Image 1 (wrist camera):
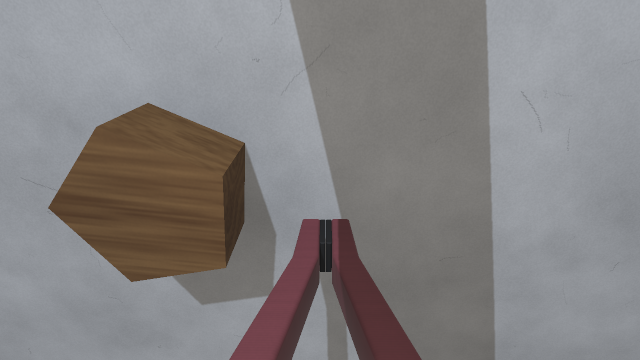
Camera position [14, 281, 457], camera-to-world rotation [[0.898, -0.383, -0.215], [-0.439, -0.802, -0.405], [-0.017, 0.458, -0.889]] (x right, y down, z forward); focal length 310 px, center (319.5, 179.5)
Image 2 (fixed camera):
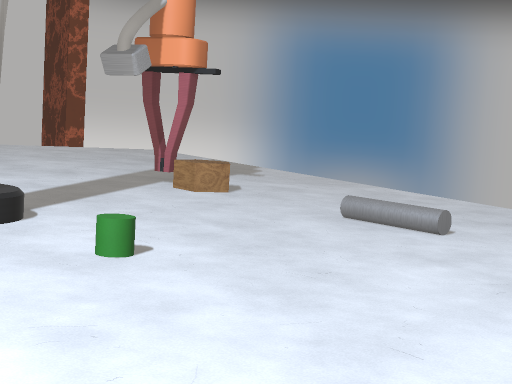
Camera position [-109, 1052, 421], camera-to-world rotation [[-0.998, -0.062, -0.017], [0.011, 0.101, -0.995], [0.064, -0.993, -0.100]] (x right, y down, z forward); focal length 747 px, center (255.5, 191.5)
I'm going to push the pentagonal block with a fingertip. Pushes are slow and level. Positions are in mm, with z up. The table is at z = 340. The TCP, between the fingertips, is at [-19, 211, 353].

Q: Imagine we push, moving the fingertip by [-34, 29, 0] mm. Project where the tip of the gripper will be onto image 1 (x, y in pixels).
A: [217, 208]

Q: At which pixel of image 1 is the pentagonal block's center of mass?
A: [166, 195]

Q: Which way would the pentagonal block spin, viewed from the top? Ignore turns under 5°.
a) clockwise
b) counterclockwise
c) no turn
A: c

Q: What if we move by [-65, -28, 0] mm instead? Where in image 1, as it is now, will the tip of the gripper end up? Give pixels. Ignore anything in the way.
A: [230, 320]

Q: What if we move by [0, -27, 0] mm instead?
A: [352, 278]

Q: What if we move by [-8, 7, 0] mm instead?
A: [301, 227]

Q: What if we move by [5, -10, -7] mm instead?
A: [345, 237]
